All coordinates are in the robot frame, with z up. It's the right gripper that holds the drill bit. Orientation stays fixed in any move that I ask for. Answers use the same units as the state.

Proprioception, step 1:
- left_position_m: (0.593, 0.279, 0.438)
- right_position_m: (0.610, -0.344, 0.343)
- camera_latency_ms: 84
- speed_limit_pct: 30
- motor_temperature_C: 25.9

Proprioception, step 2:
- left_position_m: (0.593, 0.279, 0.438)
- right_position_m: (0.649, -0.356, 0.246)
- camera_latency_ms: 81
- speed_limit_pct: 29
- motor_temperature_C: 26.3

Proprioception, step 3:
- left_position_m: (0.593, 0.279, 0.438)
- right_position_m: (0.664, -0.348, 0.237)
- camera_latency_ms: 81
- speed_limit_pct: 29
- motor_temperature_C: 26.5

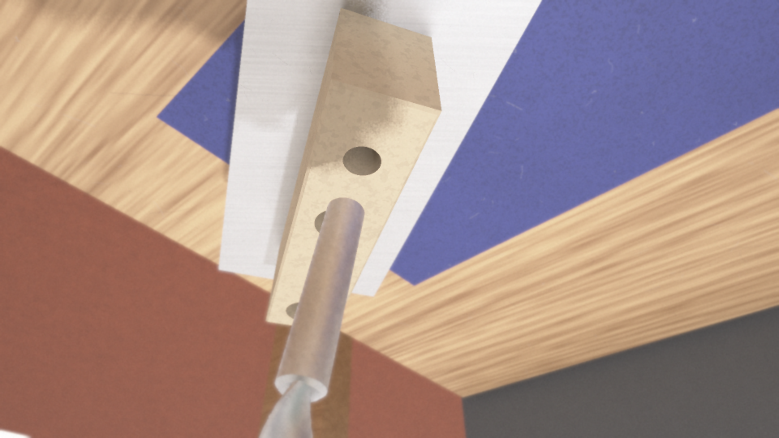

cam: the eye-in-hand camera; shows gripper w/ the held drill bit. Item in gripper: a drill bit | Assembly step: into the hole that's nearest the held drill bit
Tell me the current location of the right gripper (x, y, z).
(0.664, -0.348, 0.237)

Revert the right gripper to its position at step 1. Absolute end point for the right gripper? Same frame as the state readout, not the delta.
(0.610, -0.344, 0.343)

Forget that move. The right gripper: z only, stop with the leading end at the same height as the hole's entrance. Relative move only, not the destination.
(0.000, 0.000, -0.028)

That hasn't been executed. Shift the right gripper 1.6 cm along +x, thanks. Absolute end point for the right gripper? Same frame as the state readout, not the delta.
(0.680, -0.348, 0.237)
